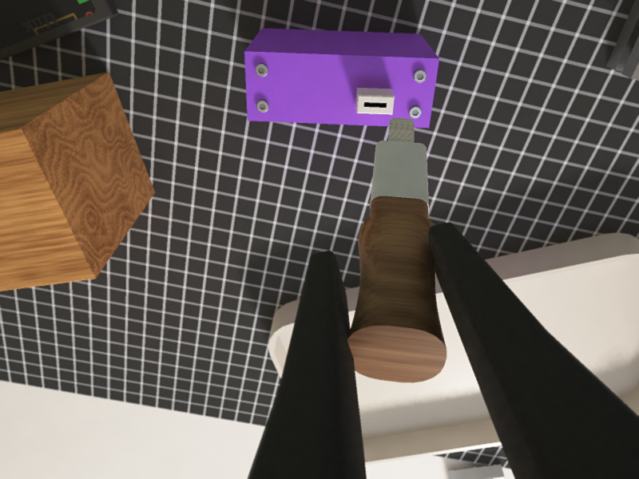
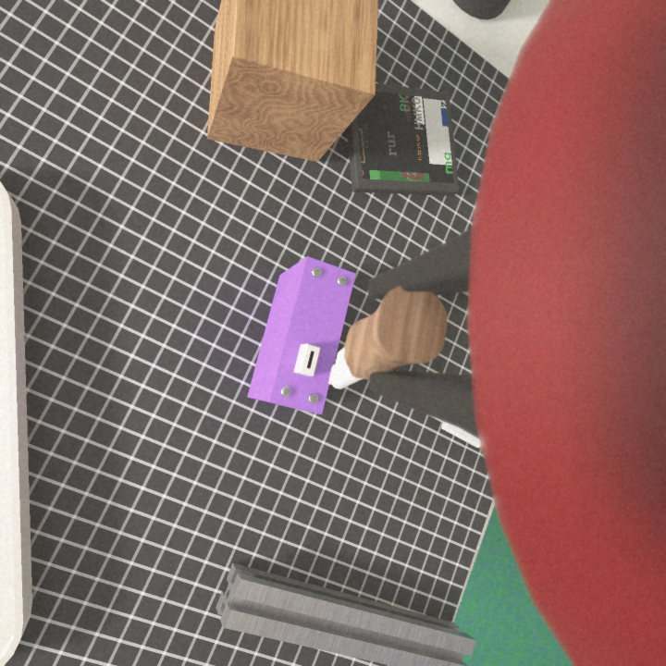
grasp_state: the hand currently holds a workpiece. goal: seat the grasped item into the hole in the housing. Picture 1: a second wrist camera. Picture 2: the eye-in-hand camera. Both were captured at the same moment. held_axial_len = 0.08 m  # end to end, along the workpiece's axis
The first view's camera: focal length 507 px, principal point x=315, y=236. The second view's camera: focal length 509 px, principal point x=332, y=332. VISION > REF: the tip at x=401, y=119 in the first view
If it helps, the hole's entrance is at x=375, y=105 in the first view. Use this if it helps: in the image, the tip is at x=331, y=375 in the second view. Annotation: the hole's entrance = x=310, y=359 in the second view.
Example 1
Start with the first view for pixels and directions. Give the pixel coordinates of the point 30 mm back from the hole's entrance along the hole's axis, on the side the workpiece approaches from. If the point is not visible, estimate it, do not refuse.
x=382, y=138
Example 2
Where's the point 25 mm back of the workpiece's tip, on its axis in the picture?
x=400, y=169
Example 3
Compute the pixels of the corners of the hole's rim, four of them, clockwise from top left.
x=364, y=102, x=386, y=103, x=386, y=107, x=363, y=106
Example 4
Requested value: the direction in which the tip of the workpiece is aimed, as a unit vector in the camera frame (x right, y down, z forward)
[0.14, -0.66, 0.74]
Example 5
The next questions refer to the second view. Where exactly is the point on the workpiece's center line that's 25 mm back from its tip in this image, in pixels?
x=348, y=365
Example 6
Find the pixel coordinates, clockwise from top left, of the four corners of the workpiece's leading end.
x=331, y=369, x=333, y=369, x=330, y=382, x=328, y=382
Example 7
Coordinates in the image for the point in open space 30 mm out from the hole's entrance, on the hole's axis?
x=338, y=357
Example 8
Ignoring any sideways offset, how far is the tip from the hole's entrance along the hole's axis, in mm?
20.5 mm
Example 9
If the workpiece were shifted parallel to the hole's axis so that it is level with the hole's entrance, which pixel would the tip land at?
x=312, y=375
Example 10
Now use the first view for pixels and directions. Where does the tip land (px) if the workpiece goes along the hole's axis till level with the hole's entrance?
x=394, y=98
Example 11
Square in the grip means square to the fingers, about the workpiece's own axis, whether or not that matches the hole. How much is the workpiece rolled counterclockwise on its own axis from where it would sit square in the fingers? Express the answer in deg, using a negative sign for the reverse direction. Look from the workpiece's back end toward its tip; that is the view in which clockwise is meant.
-15
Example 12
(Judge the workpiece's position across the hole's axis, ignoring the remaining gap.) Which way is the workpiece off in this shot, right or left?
It's off to the right.
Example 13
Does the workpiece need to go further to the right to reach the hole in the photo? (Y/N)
N
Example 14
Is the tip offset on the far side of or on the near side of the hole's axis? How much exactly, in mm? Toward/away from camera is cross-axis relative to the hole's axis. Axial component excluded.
Near side, 0.2 mm
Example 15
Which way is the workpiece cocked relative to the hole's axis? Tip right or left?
Right
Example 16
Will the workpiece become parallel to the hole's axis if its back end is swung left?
No
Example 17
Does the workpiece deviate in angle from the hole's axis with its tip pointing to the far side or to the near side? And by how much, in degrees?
Near side, 8 degrees
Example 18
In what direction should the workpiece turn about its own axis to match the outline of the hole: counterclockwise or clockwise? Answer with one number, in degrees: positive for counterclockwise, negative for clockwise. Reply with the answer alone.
-1
